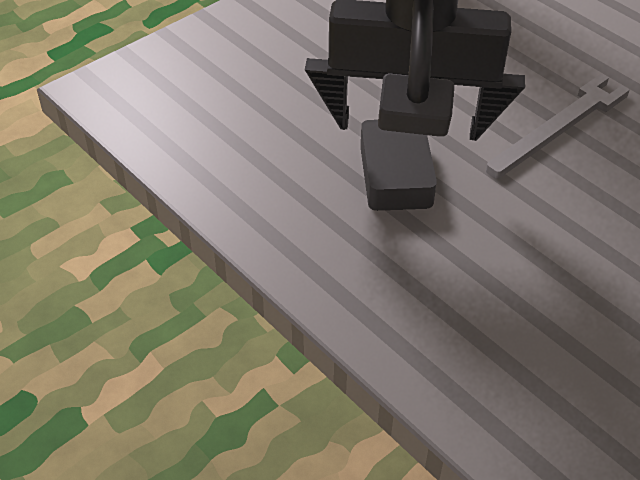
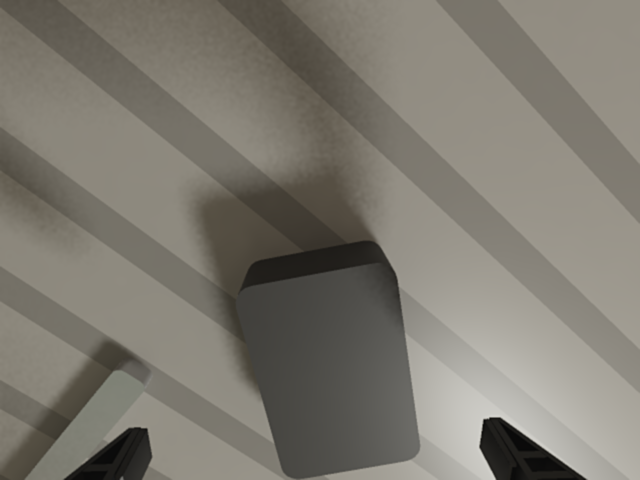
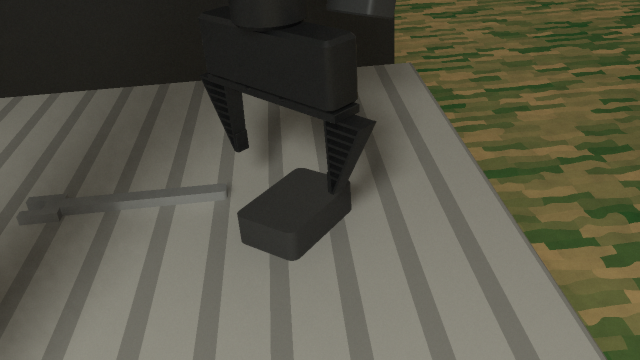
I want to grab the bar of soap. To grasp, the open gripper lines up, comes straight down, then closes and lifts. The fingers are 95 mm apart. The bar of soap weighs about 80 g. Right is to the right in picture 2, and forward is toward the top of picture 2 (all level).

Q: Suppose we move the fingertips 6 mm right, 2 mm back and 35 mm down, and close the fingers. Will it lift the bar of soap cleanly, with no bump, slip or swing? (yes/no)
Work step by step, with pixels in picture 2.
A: Open fingertips: [204, 370] and [454, 364]
Their height above the table: 11 mm
Way in: clear.
The fingers overlap it by 13 mm from their tips.
Width at the pads: 54 mm
Once gripped, the pads press on it about 10° from head-on.
Weight: about 80 g
Center of mass: [332, 360], 3 mm horizontally from the middle of where it's gripped
The pads can hold that.
Answer: yes

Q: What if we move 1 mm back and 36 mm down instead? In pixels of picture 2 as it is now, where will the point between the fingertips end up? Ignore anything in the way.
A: [315, 365]
